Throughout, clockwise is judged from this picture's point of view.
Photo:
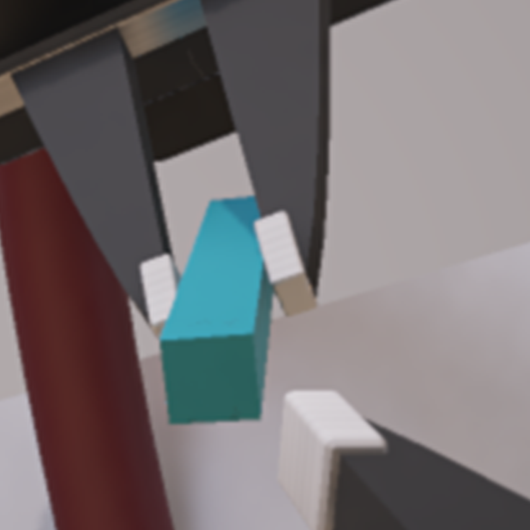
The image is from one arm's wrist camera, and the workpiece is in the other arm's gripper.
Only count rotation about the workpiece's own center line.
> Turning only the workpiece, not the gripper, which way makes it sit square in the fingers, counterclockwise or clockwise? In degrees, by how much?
Counterclockwise, 15 deg
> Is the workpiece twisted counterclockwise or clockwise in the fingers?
Clockwise
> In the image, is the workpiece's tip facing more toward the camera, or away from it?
Toward
